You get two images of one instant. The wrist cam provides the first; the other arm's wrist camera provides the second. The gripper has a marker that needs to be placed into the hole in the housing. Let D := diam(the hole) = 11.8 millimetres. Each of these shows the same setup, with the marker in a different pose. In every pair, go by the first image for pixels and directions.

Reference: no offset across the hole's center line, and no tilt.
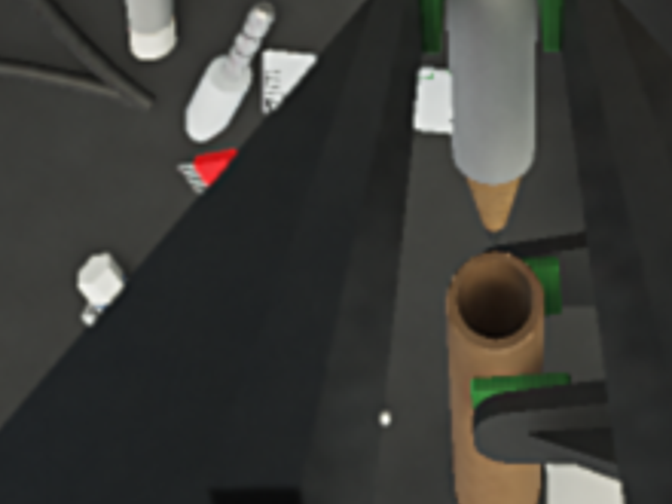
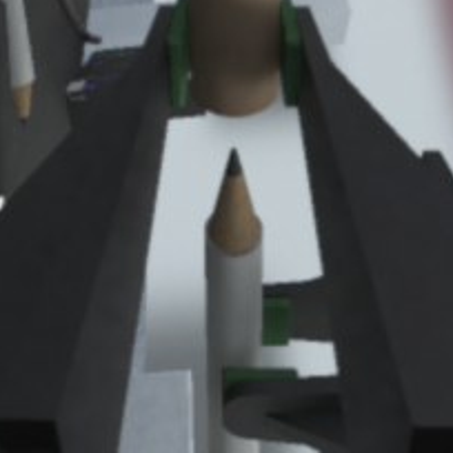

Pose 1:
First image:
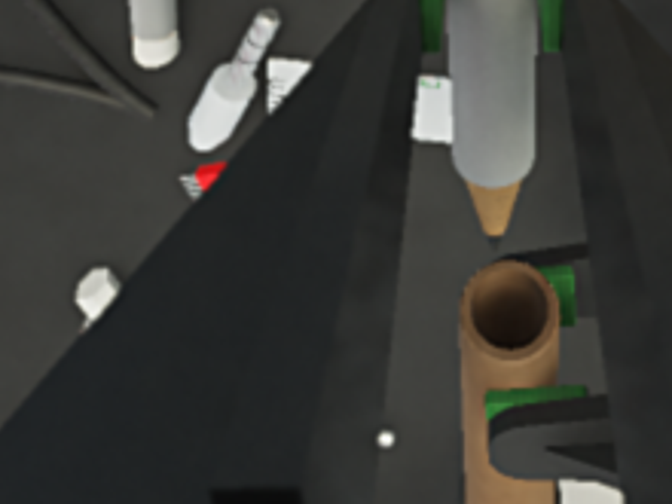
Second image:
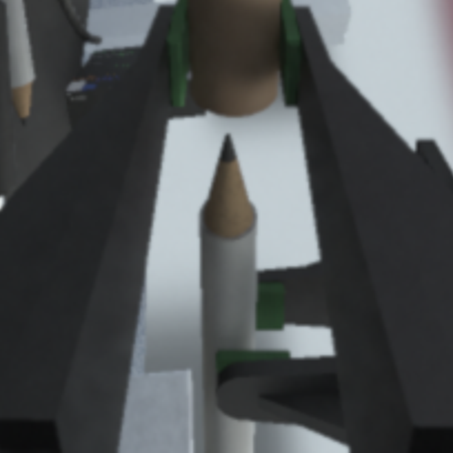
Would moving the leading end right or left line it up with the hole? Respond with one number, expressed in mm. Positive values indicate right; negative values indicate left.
2.1
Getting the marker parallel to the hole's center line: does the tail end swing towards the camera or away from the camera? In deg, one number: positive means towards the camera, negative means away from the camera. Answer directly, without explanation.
0
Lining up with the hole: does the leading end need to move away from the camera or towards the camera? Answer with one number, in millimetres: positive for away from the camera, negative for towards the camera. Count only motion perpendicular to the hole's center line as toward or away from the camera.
-1.1
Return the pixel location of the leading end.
x=494, y=247
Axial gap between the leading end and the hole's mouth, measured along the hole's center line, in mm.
10.8 mm

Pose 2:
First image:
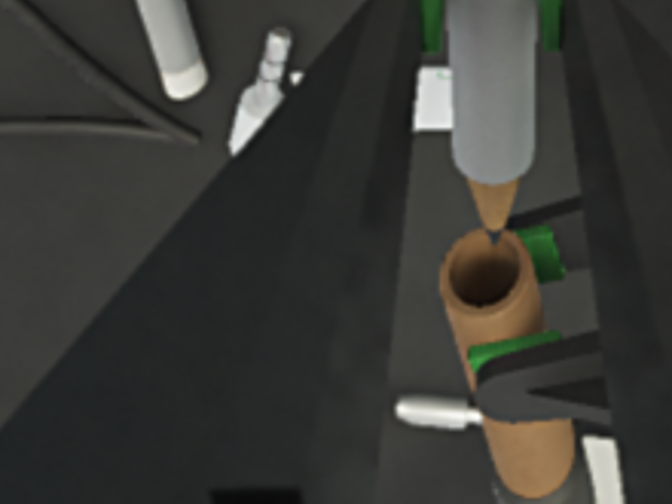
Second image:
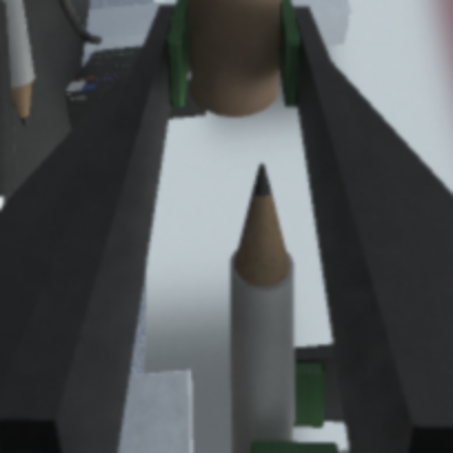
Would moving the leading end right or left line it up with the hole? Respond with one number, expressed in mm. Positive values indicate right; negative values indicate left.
-2.5
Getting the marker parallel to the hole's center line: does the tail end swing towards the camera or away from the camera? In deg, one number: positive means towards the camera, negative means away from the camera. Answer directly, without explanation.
-3
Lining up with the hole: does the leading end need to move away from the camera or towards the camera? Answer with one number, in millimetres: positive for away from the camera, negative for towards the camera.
5.6
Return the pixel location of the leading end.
x=494, y=241
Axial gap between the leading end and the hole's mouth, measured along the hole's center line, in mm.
11.9 mm

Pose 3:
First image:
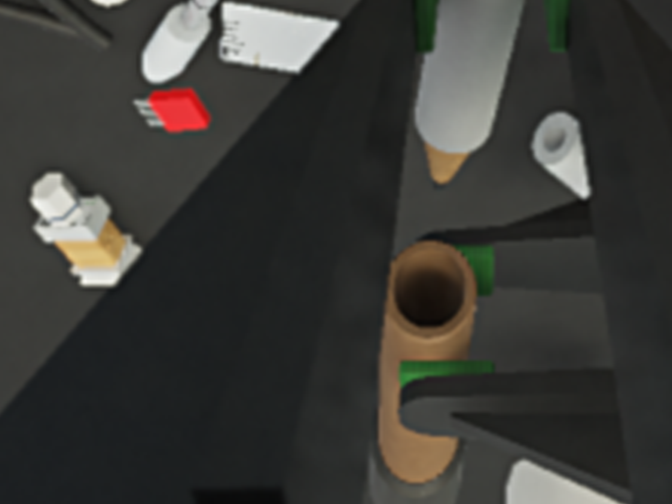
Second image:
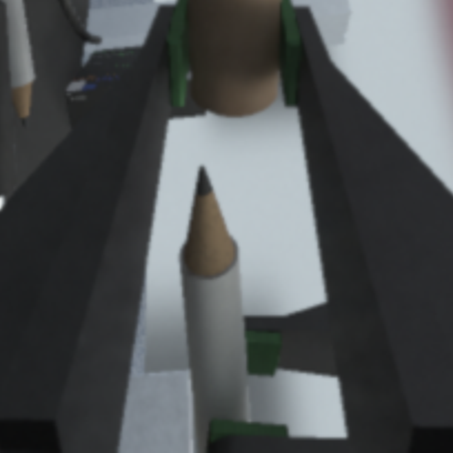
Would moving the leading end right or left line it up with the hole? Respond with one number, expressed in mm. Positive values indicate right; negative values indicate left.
-0.1
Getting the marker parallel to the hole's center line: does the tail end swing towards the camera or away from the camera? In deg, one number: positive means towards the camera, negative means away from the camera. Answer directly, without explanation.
-4
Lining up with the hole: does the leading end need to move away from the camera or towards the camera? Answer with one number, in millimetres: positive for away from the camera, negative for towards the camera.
-5.8
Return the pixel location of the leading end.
x=437, y=188
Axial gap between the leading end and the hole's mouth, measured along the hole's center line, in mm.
15.8 mm

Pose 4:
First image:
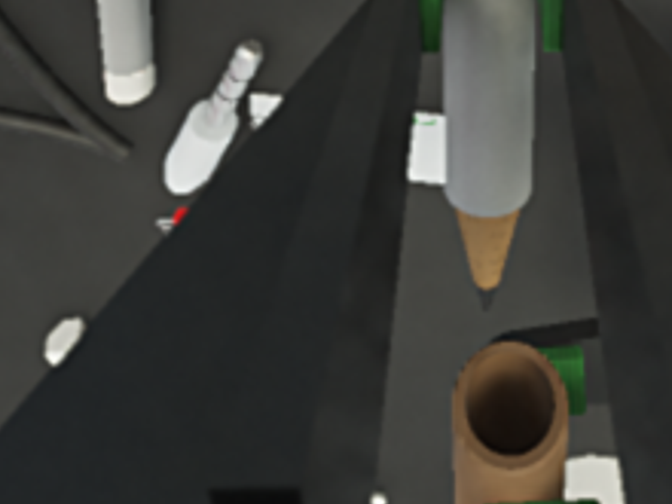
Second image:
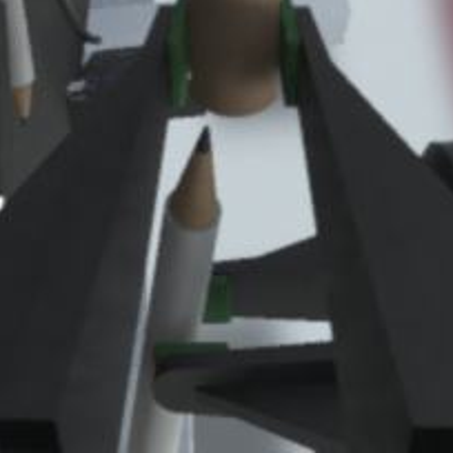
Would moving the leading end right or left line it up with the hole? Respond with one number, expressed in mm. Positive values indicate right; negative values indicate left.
3.0
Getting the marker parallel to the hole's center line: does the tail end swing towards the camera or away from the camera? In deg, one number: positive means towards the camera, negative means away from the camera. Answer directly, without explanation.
9
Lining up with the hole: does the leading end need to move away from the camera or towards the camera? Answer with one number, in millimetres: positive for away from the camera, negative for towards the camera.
-4.9
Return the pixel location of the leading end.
x=486, y=307
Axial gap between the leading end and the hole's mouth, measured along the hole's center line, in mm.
9.7 mm

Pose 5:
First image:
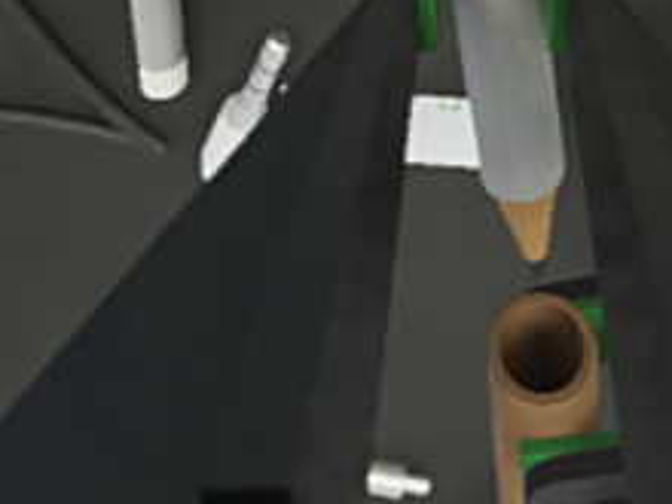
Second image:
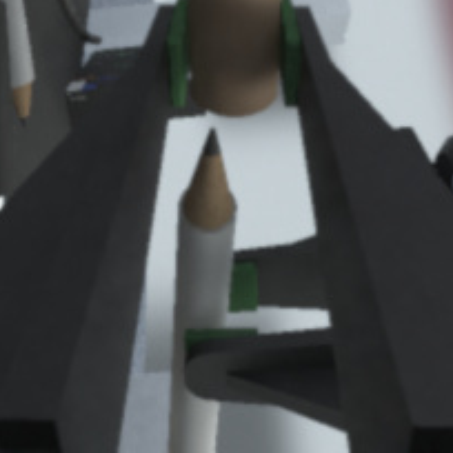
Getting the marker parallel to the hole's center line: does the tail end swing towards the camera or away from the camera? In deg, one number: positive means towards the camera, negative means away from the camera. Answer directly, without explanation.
4
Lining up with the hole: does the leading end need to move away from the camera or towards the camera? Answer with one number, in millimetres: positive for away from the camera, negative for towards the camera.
-3.7
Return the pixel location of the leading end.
x=537, y=276
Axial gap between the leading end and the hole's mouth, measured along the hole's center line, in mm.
7.8 mm
